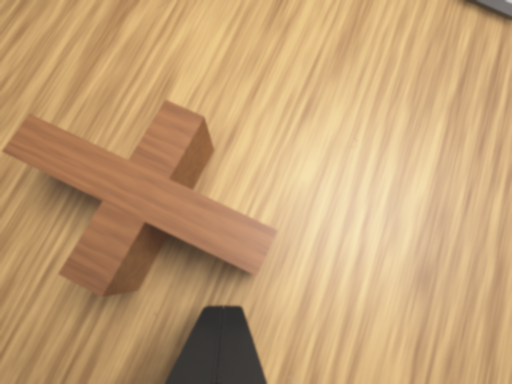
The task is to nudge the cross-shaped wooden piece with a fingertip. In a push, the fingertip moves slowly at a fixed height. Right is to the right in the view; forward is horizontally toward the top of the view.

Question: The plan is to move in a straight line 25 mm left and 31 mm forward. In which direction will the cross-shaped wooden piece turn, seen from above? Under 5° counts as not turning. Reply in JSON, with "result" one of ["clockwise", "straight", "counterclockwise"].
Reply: {"result": "straight"}

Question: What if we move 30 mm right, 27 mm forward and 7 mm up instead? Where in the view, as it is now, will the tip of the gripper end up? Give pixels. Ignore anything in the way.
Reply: [304, 235]

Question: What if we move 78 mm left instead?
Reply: [10, 309]

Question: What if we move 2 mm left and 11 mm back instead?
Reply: [218, 342]
